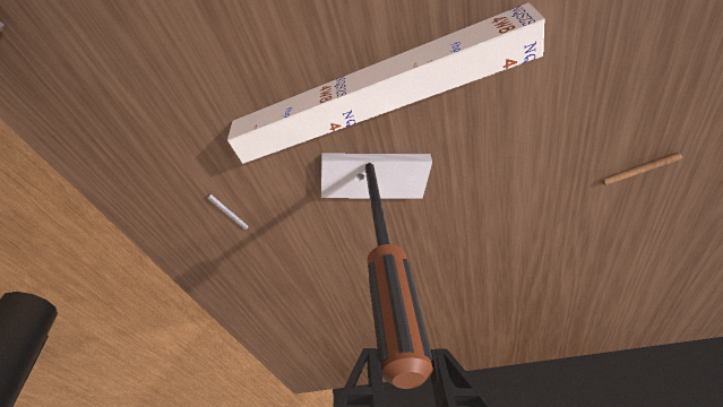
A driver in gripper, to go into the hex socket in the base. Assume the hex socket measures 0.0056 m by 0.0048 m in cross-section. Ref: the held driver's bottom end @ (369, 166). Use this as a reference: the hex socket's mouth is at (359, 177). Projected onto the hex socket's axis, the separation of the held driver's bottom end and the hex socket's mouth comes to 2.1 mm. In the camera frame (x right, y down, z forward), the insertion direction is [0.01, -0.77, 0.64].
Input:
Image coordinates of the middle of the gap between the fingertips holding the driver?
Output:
(403, 353)

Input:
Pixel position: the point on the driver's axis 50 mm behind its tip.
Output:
(378, 219)

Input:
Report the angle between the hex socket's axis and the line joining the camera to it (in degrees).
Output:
38°

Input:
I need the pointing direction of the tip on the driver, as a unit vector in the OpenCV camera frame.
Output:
[0.01, -0.68, 0.73]

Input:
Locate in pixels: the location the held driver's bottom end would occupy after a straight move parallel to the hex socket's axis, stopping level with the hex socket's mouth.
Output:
(368, 164)

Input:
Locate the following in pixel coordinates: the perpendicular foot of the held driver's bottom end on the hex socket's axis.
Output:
(360, 179)

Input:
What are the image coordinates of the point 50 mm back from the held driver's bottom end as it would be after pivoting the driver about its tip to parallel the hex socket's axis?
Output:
(377, 229)

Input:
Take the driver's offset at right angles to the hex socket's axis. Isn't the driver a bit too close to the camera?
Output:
Yes

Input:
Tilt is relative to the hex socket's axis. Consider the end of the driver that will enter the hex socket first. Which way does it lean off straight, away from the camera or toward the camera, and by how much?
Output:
Away from the camera, 7°

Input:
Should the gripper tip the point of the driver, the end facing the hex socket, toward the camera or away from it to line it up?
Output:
Toward the camera

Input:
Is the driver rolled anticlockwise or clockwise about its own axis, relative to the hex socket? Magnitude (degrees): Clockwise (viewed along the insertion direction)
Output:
Can't tell exactly from this view: probably between 20° clockwise and 16° anticlockwise. I'd look again from closer, or from another side.

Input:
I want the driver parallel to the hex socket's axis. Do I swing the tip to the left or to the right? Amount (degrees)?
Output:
Right, 1°

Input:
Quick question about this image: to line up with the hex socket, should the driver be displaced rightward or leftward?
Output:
It should be displaced leftward.

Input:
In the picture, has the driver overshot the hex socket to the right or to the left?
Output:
It has overshot to the right.

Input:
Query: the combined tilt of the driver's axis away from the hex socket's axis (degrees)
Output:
7°
